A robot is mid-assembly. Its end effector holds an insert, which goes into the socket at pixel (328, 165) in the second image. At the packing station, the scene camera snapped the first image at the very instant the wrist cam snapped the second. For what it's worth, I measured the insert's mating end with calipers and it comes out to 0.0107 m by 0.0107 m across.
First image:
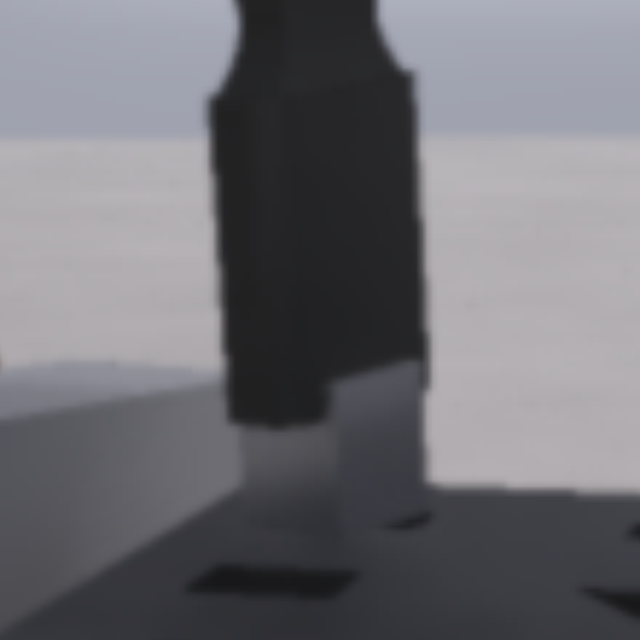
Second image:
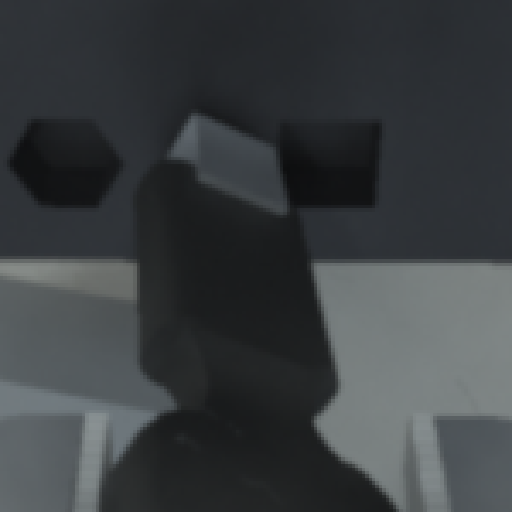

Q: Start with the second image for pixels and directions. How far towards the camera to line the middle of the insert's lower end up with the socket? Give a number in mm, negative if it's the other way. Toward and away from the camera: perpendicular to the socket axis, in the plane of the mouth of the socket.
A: -3
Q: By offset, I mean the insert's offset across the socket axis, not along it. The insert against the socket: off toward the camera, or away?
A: toward the camera
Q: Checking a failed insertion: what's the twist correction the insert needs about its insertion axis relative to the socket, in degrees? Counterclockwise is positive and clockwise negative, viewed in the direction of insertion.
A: 29°
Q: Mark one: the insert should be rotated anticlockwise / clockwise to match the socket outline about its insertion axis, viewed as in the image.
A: anticlockwise
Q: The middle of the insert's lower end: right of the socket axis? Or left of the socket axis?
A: left
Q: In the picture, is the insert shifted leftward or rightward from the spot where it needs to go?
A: It's shifted leftward.
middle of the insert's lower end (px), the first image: x=337, y=519
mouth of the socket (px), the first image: x=273, y=581
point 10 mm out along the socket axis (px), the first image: x=274, y=454
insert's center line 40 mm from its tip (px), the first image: x=308, y=29
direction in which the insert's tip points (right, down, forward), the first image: [0.07, 0.97, 0.22]
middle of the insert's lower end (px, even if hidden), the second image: x=212, y=162
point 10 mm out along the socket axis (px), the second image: x=334, y=211
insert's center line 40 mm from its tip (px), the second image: x=245, y=409
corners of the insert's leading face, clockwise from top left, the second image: x=195, y=113, x=271, y=146, x=228, y=209, x=153, y=179
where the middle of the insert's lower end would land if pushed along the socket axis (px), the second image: x=212, y=151
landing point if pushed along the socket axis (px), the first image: x=336, y=552
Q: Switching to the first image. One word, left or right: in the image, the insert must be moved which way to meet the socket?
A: left
